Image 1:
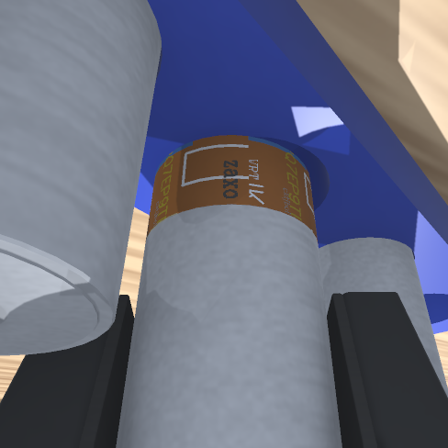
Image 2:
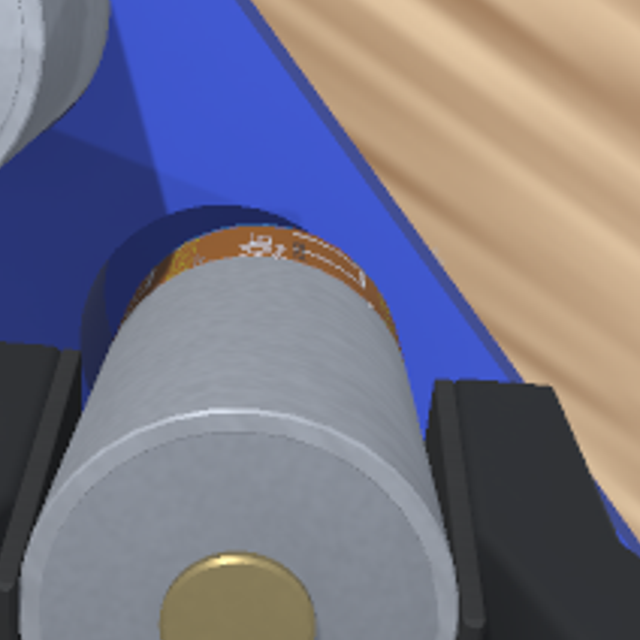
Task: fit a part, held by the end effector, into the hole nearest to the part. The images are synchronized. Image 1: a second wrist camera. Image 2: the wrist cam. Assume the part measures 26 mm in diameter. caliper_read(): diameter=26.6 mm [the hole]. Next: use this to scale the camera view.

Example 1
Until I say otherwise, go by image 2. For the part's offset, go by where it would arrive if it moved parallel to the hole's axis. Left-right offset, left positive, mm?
-3 mm
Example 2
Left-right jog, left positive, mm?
3 mm
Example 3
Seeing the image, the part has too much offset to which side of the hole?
The right
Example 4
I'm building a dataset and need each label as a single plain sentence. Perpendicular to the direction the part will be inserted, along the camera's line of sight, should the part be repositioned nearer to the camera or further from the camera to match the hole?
It should be repositioned nearer to the camera.
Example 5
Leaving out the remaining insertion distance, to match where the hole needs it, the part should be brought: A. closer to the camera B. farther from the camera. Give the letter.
A
